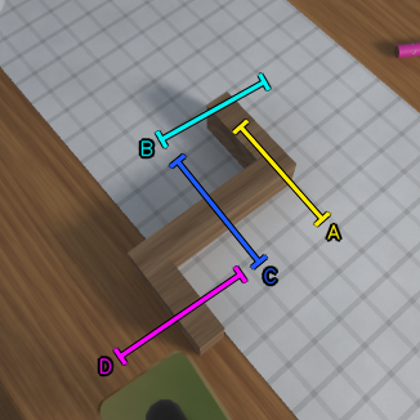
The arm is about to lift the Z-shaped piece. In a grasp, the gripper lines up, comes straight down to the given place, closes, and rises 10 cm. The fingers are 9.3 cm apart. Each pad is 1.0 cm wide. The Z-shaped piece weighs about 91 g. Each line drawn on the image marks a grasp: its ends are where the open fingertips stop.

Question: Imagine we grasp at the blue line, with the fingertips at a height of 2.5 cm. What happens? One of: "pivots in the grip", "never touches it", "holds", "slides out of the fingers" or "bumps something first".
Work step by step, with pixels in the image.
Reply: Open fingertips: (177, 161) and (259, 262)
Way in: clear.
The fingers overlap it by 0.7 cm from their tips.
Width at the pads: 1.9 cm
Once gripped, the pads press on it head-on.
Weight: about 91 g
Center of mass: (214, 215), 0.2 cm horizontally from the middle of where it's gripped
The pads can hold that.
Answer: holds
